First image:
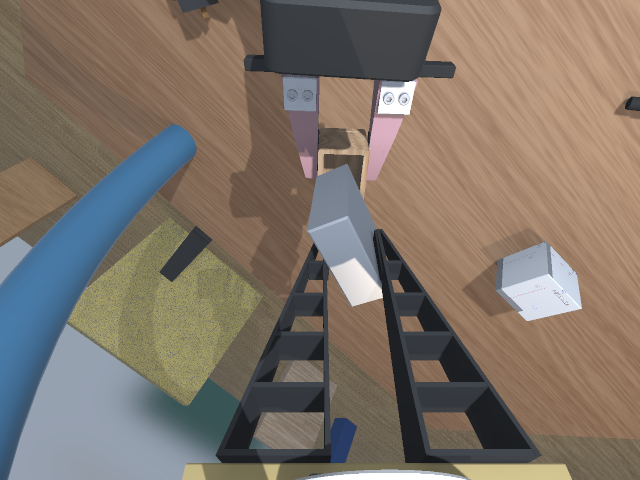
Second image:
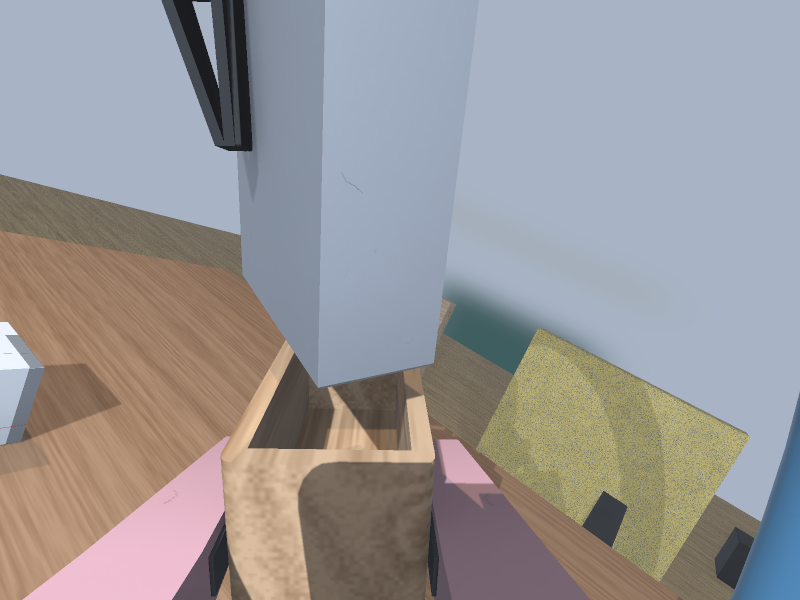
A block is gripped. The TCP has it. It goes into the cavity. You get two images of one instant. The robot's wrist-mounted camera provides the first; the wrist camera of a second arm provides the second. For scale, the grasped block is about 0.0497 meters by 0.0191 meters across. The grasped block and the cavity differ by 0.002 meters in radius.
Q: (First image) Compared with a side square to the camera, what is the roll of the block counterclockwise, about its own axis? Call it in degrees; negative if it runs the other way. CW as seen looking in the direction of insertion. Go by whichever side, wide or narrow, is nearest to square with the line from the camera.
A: 22
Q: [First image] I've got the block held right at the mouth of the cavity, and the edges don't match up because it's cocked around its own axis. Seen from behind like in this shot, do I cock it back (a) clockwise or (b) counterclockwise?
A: a
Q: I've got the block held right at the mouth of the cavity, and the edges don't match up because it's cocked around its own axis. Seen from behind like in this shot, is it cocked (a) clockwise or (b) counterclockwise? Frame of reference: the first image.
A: b
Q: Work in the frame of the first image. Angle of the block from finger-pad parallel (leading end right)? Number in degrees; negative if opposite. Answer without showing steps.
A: 4
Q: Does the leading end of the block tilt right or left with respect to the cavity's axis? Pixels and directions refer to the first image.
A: right
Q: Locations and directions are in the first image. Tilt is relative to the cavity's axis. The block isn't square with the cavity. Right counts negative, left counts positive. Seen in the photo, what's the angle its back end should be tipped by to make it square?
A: -2°
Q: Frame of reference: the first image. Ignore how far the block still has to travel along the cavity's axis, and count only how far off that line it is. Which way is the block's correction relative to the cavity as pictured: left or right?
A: Left
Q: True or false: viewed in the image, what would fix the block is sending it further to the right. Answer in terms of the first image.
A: False
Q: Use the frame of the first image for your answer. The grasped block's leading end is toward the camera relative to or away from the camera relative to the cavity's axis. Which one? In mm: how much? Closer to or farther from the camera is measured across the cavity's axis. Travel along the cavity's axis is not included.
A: away, 1 mm
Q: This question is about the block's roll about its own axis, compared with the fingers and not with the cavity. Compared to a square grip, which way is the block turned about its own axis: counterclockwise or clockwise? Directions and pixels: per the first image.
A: counterclockwise
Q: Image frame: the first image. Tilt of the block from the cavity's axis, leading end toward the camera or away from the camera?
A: away
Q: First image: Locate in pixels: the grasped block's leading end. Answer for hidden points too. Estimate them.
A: x=348, y=204
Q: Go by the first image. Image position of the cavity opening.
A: x=340, y=194
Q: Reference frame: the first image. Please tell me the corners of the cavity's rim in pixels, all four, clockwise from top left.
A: x=323, y=153, x=363, y=155, x=355, y=228, x=321, y=227
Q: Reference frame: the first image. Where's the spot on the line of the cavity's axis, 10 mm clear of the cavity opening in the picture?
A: x=341, y=203
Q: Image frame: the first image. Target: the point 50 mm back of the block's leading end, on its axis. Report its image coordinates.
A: x=349, y=254
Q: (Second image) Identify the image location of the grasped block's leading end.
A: x=321, y=315
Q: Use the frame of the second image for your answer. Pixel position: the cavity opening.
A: x=345, y=369
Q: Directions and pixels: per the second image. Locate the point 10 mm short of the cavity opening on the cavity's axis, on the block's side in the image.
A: x=345, y=322
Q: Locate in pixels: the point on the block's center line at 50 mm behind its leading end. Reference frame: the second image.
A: x=327, y=15
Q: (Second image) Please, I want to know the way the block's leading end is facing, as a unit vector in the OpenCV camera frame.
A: [-0.08, 0.93, 0.36]
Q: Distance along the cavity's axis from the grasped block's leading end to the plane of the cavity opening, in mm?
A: 11 mm
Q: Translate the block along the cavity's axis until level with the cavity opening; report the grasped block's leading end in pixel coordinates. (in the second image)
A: x=321, y=368
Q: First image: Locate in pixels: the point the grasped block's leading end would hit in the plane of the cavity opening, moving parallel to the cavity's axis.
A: x=348, y=195
